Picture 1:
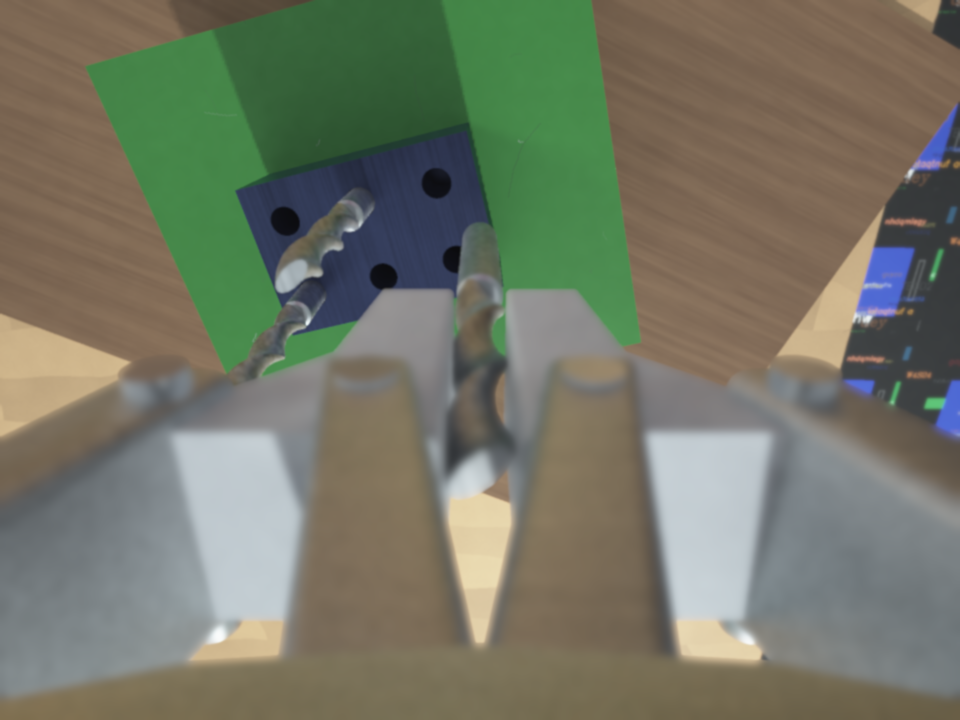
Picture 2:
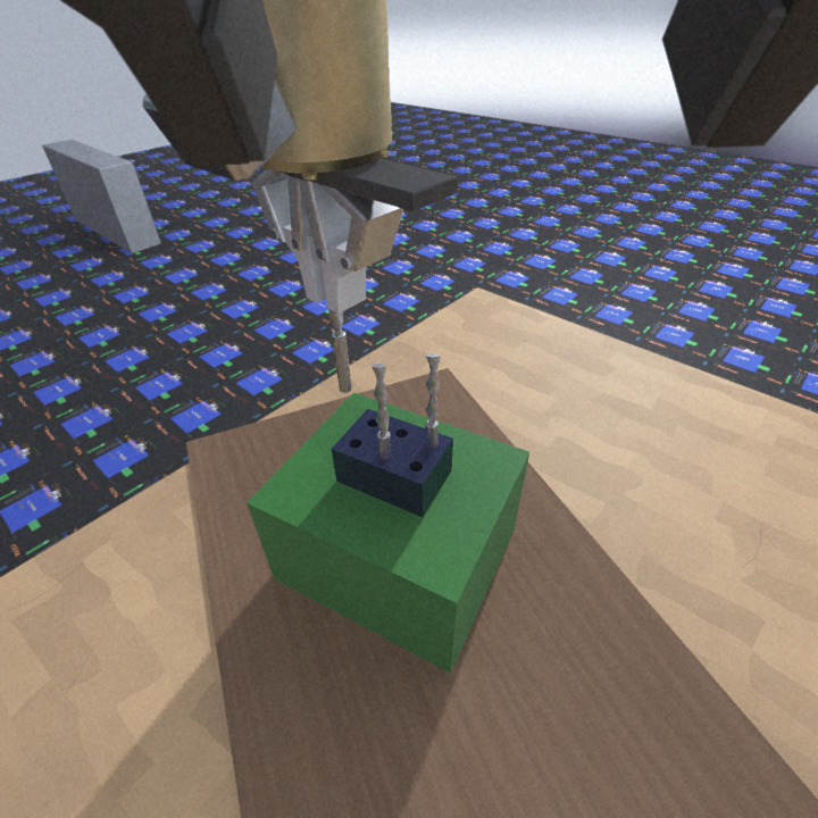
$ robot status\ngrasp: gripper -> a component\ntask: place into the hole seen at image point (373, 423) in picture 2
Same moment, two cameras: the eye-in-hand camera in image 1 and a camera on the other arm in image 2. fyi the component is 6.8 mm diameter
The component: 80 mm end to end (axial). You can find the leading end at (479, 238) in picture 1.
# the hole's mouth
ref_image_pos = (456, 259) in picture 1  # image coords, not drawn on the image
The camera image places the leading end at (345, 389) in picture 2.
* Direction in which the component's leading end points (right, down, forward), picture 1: [0.00, -0.42, 0.91]
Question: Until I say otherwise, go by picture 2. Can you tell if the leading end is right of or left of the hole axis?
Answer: Left
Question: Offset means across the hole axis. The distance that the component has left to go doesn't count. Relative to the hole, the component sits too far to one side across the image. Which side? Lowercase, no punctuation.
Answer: left
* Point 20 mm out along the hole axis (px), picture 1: (453, 284)
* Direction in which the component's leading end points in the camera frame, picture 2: [0.02, 0.76, 0.65]
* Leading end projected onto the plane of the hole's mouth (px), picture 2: (350, 429)
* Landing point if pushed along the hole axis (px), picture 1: (479, 209)
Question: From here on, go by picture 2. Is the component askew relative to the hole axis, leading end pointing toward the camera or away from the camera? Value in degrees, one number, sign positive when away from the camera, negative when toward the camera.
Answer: 0.0
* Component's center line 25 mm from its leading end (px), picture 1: (479, 275)
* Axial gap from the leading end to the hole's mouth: 29.4 mm
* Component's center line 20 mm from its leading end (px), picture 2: (341, 359)
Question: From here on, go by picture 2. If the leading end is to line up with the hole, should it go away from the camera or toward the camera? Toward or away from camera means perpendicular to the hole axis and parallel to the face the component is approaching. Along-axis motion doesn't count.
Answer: Away
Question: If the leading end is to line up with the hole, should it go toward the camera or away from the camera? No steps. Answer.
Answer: Away
